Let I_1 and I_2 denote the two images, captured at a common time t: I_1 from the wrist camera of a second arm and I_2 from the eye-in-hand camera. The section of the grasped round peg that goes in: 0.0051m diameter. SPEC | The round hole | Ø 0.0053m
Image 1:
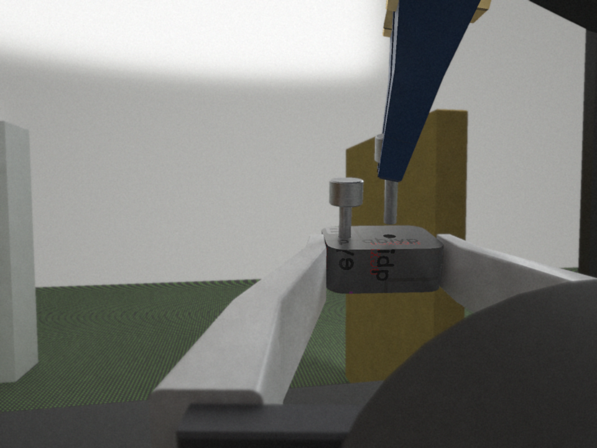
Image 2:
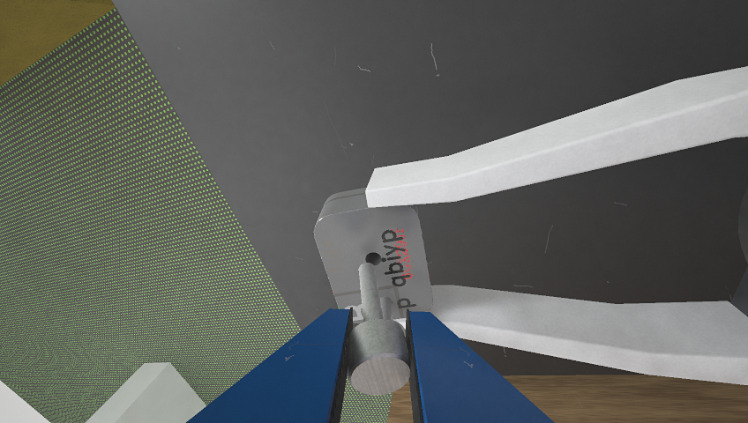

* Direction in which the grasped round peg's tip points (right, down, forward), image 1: [0.05, 0.93, 0.38]
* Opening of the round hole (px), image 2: (373, 259)
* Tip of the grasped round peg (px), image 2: (366, 269)
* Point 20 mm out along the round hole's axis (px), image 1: (392, 188)
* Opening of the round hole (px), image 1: (389, 236)
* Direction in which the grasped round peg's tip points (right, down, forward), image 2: [-0.10, -0.46, 0.88]
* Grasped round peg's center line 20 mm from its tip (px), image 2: (373, 318)
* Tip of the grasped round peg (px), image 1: (390, 222)
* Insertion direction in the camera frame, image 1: [0.00, 0.97, 0.26]
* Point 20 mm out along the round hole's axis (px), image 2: (371, 301)

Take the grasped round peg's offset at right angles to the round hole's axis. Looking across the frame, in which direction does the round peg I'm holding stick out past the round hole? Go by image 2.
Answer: To the left.

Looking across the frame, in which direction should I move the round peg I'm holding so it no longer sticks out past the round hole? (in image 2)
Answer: To the right.
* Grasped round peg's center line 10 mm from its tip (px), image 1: (390, 199)
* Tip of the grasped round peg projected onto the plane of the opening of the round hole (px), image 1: (389, 234)
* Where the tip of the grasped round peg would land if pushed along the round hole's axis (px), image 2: (367, 259)
